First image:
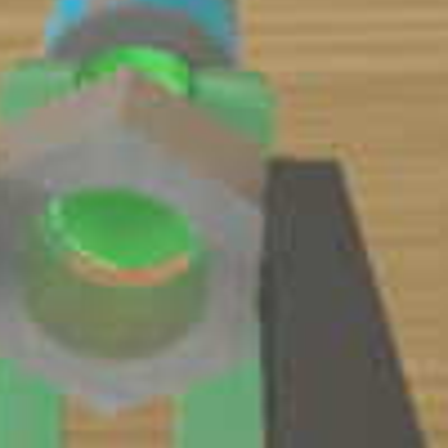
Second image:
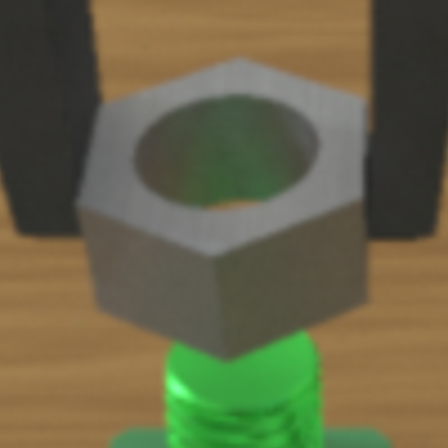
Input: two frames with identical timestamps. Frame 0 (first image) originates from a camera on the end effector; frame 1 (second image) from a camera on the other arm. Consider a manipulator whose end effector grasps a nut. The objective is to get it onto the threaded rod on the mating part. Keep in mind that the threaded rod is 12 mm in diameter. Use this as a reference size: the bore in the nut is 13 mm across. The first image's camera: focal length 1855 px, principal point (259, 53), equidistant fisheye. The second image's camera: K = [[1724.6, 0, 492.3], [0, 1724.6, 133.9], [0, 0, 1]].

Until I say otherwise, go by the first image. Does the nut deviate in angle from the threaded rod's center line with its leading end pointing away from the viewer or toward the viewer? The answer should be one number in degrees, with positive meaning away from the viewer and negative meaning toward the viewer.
-6
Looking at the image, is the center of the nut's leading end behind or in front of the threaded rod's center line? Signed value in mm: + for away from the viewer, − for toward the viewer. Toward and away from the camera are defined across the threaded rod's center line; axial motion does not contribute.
-2.2
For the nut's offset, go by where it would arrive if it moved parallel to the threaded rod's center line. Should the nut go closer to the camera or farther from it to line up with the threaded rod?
Farther
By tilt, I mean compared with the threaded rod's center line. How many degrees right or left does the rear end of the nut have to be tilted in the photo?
3° right.
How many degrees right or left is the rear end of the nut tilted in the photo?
3° left.
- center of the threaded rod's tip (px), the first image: (129, 199)
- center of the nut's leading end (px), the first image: (125, 206)
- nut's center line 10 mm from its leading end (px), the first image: (113, 274)
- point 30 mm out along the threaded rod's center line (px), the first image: (114, 372)
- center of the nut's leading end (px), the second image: (240, 258)
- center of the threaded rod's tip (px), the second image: (242, 358)
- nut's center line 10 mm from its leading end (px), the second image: (227, 152)
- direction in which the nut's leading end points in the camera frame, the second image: [0.00, 0.79, 0.62]
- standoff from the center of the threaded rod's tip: 7.6 mm
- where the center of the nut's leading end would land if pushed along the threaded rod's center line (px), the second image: (243, 339)
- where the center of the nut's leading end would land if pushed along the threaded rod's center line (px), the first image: (129, 171)
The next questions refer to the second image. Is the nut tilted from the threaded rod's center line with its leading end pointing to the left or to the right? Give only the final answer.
right
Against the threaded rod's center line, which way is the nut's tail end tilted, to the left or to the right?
left
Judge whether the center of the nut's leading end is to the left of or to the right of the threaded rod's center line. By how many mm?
right, 0.1 mm
